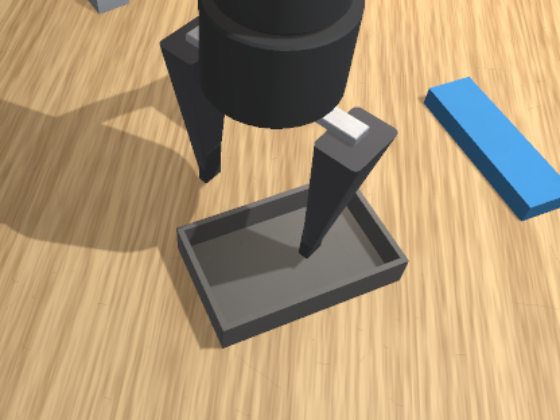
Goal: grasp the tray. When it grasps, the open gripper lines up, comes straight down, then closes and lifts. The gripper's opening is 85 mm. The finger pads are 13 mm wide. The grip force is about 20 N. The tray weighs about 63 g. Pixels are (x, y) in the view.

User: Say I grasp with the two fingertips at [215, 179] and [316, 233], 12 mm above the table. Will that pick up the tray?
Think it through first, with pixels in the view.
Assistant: Way in: clear.
The fingers overlap it by 13 mm from their tips.
Width at the pads: 13 mm
Once gripped, the pads press on it head-on.
Weight: about 63 g
Center of mass: [287, 257], 40 mm horizontally from the middle of where it's gripped
The pads can hold that.
Answer: Yes
